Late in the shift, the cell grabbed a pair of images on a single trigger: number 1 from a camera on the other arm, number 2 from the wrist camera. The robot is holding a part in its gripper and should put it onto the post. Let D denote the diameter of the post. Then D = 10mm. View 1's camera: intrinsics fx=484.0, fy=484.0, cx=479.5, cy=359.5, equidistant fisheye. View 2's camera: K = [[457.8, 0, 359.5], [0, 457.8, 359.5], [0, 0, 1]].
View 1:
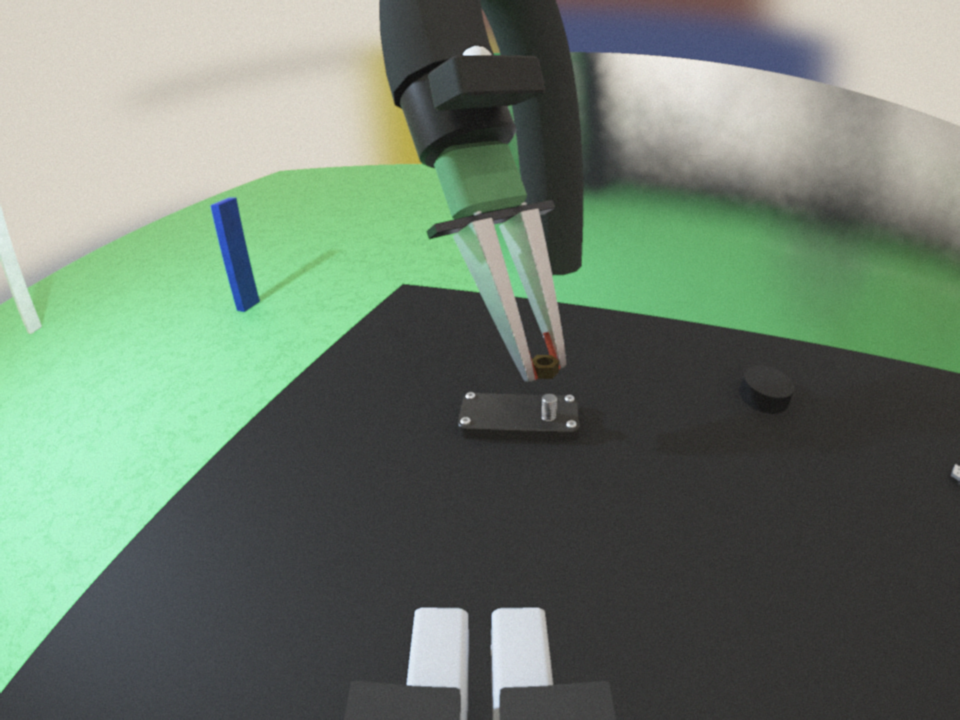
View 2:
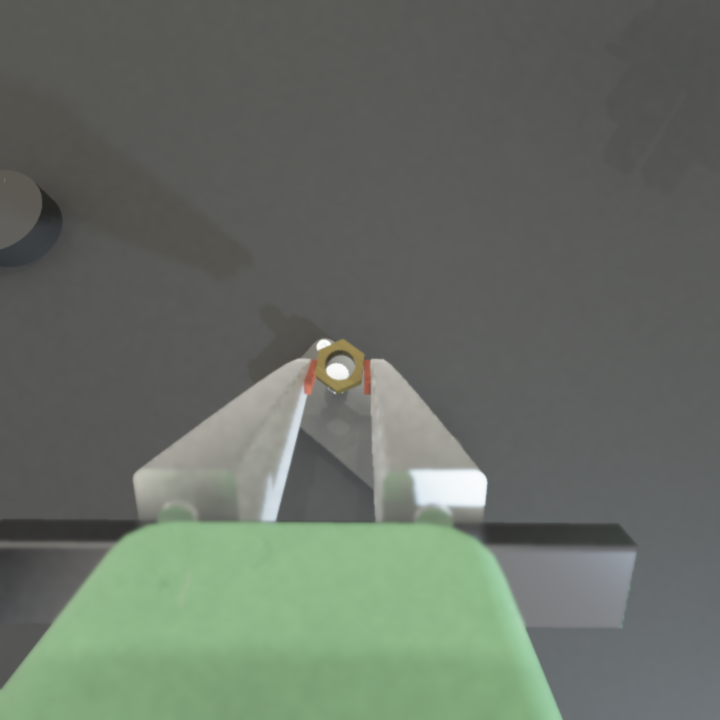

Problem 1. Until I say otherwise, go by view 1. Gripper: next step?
Tilt the part's upper end 2.6° toward the viewer, pivoting on its lower end. Move the part 4.1 mm to the right. Then guide it straight on.
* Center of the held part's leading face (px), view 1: (544, 372)
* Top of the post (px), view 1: (549, 397)
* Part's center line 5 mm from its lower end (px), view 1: (544, 365)
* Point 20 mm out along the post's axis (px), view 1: (551, 372)
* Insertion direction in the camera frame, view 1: [0.04, 0.84, 0.54]
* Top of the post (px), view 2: (336, 374)
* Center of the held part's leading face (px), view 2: (341, 369)
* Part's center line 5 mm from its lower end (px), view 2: (340, 366)
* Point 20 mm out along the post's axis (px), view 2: (333, 361)
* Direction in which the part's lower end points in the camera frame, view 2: [0.01, 0.22, 0.98]
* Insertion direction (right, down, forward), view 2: [0.00, 0.27, 0.96]
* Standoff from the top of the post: 19.7 mm
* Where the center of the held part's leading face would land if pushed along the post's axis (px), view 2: (342, 381)
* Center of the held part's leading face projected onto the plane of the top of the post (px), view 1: (543, 397)
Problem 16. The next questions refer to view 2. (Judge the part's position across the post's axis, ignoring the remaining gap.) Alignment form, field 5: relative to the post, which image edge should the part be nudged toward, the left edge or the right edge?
Left edge
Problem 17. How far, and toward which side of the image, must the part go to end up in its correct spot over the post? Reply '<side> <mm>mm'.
left 2.8mm
